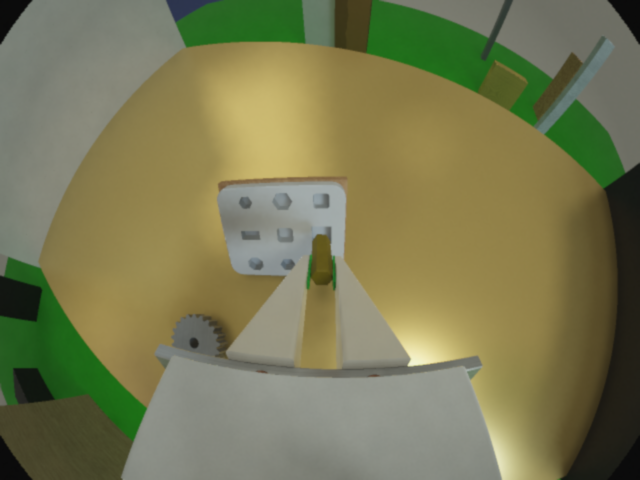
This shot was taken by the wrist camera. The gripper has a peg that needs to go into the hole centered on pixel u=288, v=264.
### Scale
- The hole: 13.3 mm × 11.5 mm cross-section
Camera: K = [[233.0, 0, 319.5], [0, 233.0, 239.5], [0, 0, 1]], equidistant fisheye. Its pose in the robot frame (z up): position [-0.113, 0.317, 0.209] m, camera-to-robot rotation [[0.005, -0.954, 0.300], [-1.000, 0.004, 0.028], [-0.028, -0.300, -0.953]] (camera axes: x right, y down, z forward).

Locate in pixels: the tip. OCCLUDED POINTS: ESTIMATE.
[321, 240]
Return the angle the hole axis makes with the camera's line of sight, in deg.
37°
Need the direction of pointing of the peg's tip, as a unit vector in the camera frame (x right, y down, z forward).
[-0.01, -0.49, 0.87]
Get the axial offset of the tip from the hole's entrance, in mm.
19.2 mm
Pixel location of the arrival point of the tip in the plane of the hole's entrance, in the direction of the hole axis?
[321, 228]
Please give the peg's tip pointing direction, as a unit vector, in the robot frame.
[0.73, 0.03, -0.69]
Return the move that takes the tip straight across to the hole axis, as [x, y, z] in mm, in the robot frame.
[-23.2, 28.9, -25.2]
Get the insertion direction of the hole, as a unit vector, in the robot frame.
[0.73, 0.00, -0.68]
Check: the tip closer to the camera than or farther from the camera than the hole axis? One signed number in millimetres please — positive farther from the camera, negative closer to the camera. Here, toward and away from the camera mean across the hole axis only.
-39.1
